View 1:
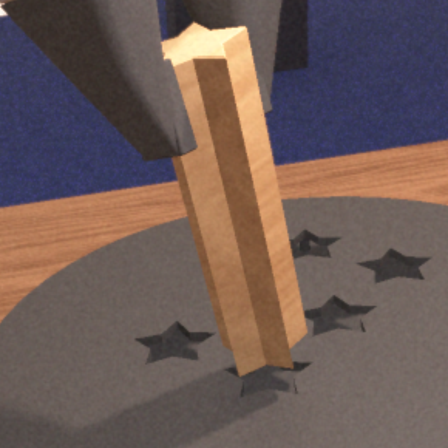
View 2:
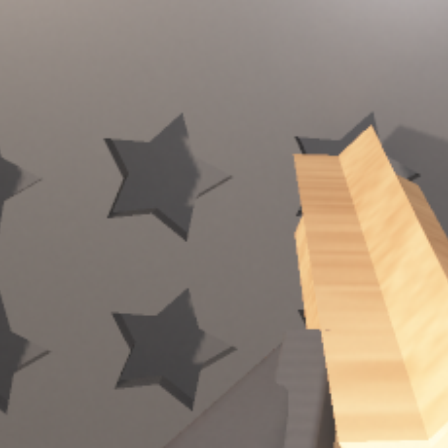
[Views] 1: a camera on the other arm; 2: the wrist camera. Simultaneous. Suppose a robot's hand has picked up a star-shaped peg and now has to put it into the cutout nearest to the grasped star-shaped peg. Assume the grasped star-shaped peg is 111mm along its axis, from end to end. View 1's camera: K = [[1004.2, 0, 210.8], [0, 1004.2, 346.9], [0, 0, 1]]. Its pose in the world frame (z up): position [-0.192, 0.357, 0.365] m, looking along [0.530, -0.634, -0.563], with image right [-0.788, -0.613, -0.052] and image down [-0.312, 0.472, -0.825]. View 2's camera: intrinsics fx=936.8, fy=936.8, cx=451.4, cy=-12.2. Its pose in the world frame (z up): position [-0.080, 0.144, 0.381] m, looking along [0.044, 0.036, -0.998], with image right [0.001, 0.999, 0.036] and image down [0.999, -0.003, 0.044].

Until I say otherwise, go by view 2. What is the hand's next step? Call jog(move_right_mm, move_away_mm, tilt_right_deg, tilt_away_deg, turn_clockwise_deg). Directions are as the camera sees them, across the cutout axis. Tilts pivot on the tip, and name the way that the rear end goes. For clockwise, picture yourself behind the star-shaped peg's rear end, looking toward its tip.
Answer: jog(-0.3, 0.3, -10, 2, 0)
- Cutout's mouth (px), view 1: (268, 373)
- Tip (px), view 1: (265, 349)
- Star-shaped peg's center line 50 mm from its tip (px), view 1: (237, 228)
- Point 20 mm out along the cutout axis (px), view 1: (263, 324)
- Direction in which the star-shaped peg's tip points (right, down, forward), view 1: [0.21, 0.75, 0.63]
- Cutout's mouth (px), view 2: (351, 176)
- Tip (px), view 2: (350, 189)
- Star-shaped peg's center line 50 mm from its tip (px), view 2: (379, 280)
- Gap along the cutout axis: 10 mm
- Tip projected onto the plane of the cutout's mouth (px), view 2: (353, 174)
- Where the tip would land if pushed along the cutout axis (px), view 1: (268, 374)
